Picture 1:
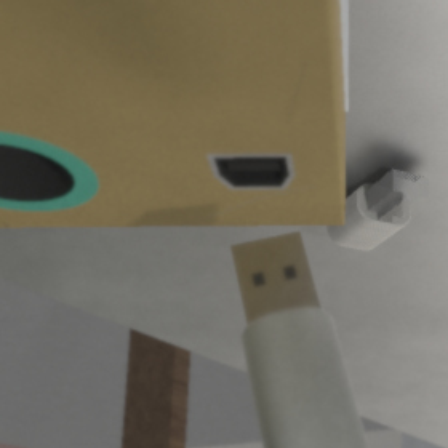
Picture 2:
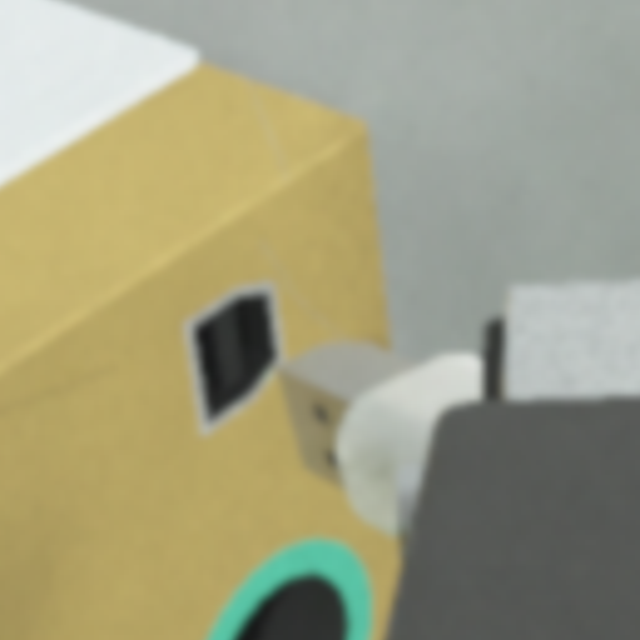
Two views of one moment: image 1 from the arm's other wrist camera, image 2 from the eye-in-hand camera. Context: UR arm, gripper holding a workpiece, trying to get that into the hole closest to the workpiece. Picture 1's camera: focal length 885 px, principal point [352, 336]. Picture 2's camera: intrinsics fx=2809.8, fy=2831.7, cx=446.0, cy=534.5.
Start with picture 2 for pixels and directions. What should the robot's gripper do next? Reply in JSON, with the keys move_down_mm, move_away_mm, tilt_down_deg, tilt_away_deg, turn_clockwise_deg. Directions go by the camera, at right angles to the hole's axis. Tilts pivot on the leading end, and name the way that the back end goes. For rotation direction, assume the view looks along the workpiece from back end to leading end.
{"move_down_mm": -0.3, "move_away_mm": 3.9, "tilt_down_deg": -1, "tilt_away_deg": 21, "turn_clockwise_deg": -1}
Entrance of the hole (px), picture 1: [253, 172]
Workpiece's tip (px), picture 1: [268, 256]
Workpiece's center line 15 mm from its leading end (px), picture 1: [294, 363]
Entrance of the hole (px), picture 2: [236, 350]
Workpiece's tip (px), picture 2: [331, 396]
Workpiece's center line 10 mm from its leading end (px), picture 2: [403, 431]
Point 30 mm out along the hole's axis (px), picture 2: [554, 487]
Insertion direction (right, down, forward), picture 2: [-0.77, -0.35, 0.54]
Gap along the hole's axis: 12.5 mm
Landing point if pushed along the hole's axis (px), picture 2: [204, 341]
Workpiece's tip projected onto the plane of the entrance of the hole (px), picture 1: [271, 160]
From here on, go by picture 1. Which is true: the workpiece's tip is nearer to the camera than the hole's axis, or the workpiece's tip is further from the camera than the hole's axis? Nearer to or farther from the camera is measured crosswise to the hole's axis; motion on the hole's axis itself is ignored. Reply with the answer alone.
Nearer
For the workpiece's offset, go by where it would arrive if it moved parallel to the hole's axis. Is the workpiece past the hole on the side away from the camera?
No
